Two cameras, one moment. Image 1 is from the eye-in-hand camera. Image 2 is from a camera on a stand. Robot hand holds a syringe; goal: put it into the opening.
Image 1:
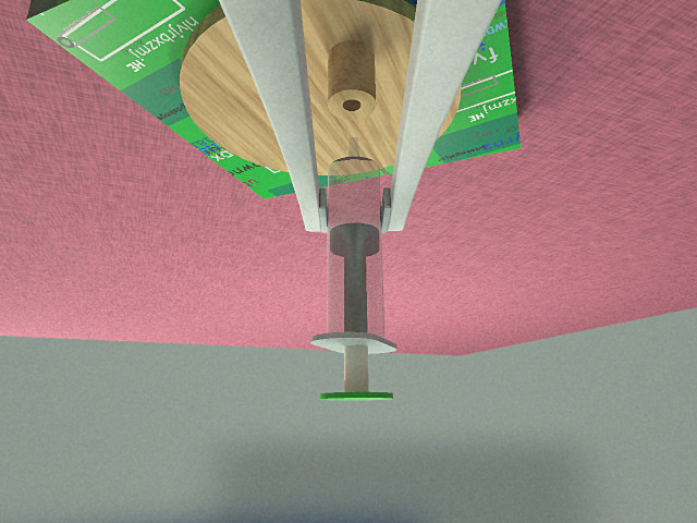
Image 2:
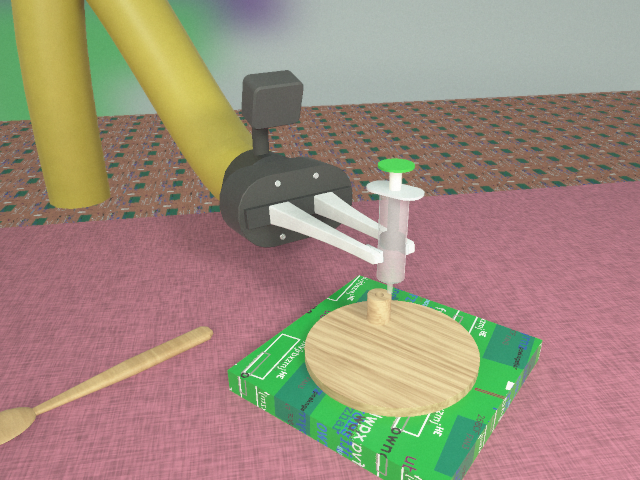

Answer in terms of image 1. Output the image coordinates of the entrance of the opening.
(351, 105)

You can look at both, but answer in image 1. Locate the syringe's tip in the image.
(353, 139)

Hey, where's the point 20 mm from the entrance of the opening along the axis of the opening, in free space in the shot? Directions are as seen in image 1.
(352, 159)

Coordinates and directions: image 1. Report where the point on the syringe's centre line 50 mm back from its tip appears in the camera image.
(355, 279)

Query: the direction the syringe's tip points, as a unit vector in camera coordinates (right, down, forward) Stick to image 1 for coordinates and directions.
[-0.01, -0.95, 0.31]

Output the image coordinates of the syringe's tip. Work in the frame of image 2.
(389, 292)

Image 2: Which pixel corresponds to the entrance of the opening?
(379, 294)

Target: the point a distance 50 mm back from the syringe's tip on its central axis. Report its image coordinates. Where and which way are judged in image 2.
(393, 221)

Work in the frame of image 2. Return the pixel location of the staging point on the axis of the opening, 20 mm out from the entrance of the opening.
(380, 268)

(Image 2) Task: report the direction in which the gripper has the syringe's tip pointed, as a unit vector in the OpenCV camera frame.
[0.01, 0.89, 0.45]

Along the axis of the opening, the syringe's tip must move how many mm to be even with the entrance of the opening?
7 mm

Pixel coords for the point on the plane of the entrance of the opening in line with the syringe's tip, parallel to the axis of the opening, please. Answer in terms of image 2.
(389, 301)

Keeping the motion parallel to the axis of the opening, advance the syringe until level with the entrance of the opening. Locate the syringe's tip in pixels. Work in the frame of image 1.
(353, 123)

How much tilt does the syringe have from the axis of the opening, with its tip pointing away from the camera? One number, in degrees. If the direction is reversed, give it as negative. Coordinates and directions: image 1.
0

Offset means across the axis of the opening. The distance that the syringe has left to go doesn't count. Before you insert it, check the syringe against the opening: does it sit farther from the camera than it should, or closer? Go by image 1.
Farther

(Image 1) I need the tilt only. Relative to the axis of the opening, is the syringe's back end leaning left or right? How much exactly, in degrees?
0°
